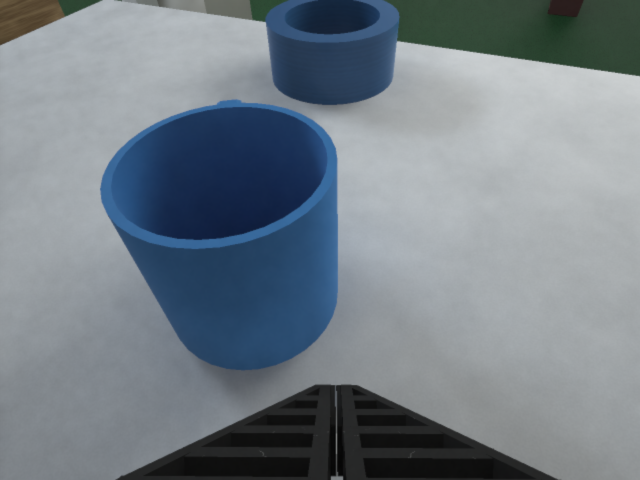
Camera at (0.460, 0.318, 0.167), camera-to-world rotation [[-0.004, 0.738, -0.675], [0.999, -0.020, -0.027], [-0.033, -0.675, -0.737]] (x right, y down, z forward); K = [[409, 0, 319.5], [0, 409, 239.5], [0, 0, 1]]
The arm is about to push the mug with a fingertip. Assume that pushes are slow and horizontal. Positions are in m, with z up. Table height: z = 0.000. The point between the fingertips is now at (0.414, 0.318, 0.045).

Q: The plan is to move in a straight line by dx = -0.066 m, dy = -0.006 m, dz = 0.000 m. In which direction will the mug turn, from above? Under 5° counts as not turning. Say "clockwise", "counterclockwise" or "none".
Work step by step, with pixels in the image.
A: The push goes from (336, 405) to (316, 241).
In the image, it goes mostly up.
The center of mass is at (243, 238). Projected to the push's height, it's at (239, 220).
The push's line passes right of the center of mass.
Pushing up, right of the center of mass, turns it counterclockwise.
Answer: counterclockwise
